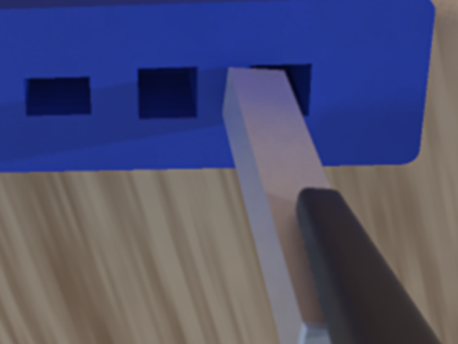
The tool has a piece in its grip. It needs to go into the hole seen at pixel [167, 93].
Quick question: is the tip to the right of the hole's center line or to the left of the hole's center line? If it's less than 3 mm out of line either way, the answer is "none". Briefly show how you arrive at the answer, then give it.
Tip at (252, 91), hole at (167, 93)
Gap along the axis ≈ 0.2 mm
Pushed straight in, it lands at (252, 90)
Its miss has a component of 82.8 px right
Scale that way ≈ 5.39 px/mm
Offset = 82.8 / 5.39 = 15.4 mm
Final answer: right
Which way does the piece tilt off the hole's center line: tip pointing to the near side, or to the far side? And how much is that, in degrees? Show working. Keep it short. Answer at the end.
If it were straight, the piece would be seen about 34° from end-on
It's seen about 34° from end-on
Its tail end leans 34 - 34 = 0°
Final answer: 0°
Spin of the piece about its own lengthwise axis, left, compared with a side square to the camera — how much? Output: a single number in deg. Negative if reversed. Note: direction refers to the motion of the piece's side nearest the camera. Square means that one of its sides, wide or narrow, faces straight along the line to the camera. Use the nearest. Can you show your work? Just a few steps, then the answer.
Across its tip, its midline runs from (227, 89) to (276, 92)
Square to the camera, that would run from (228, 97) to (276, 84)
So it's rolled about 22° right
Final answer: -22
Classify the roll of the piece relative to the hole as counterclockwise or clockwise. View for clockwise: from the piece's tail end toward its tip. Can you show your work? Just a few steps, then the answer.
Across its tip, its midline runs from (227, 89) to (276, 92)
Matched to the hole, that would run from (227, 91) to (277, 90)
So it's rolled about 6° clockwise
Final answer: clockwise
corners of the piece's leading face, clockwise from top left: (230, 68), (280, 71), (273, 113), (224, 110)
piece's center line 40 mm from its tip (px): (301, 243)
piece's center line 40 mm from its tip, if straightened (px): (301, 243)
